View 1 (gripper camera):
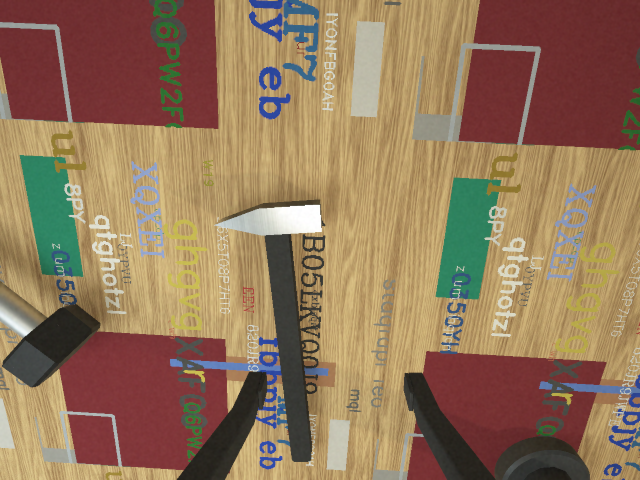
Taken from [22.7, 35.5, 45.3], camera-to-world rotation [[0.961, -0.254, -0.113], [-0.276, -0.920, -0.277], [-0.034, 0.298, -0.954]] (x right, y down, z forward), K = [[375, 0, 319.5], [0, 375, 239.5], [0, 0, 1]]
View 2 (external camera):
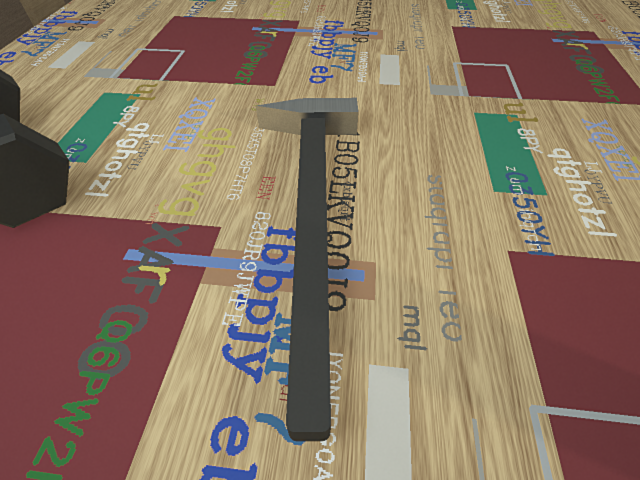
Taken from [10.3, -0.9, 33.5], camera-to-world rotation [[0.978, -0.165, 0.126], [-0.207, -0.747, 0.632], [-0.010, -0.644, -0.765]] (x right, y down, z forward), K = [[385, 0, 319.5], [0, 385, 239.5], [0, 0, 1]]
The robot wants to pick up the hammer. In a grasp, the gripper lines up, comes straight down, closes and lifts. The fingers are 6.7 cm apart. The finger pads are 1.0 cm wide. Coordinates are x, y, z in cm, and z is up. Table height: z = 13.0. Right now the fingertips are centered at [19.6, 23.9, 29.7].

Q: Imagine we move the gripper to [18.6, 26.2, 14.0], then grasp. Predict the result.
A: A finger hits the hammer on the way in.

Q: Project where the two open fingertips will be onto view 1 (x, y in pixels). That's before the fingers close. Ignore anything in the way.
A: [278, 243] and [354, 243]

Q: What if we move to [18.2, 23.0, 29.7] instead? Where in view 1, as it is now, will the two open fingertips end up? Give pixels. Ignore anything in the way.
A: [247, 400] and [380, 401]

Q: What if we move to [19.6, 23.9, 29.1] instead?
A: [269, 372] and [401, 373]
